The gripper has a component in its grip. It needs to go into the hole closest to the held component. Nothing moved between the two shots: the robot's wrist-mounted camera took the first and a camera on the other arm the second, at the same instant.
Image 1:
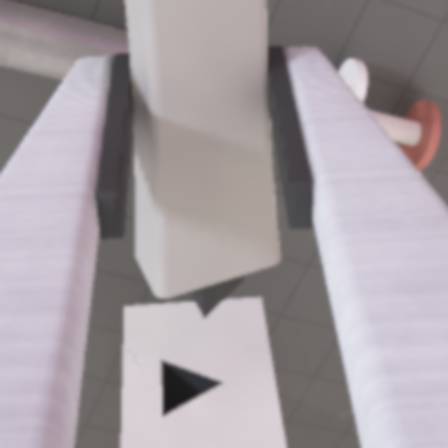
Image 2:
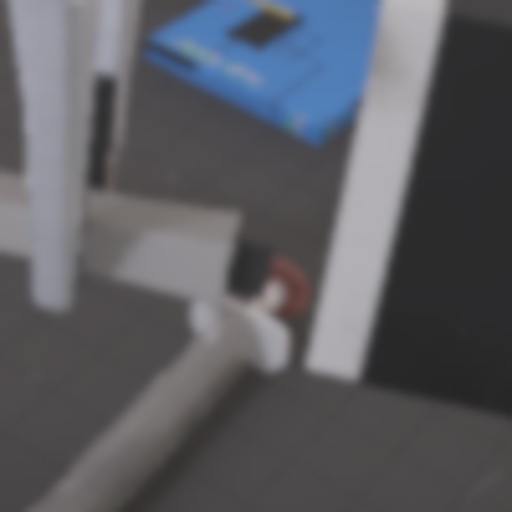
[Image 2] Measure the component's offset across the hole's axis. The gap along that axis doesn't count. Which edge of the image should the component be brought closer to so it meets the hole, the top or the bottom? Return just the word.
top
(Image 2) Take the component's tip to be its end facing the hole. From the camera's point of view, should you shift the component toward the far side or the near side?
The near side
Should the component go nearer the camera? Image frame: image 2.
Yes
